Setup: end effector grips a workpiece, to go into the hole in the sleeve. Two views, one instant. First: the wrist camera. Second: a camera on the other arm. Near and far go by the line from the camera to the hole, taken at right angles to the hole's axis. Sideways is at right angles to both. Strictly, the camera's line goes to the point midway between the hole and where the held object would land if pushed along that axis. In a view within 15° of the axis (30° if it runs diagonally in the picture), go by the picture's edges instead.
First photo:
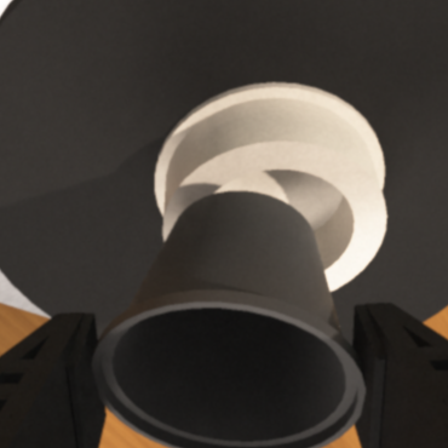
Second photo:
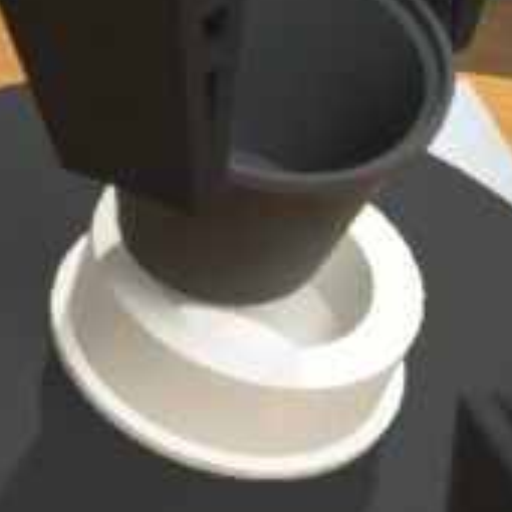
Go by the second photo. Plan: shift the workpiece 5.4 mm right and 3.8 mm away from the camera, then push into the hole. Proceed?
No. Swing the workpiece's tail end 3.0 degrees right and 6.6 degrees away from the camera, pivoting on its leading end. Then make that move, and guide it straight in.

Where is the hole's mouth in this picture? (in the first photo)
[274, 232]

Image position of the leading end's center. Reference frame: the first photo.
[243, 246]

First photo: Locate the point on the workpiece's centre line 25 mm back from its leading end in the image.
[228, 369]

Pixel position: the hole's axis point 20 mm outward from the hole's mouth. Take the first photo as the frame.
[283, 319]

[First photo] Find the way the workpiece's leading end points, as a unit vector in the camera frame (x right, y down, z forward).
[0.11, -0.70, 0.70]

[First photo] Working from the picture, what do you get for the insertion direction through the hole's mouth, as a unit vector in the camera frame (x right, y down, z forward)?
[-0.02, -0.70, 0.71]

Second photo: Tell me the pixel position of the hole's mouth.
[257, 260]

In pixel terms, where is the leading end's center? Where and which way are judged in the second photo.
[221, 223]

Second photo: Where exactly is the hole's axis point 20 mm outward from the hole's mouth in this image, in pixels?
[309, 137]

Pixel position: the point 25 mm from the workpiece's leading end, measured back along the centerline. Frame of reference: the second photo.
[267, 72]

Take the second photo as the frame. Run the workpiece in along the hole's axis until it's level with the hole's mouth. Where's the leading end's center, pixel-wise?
[205, 263]

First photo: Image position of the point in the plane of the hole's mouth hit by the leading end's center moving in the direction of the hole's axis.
[241, 219]
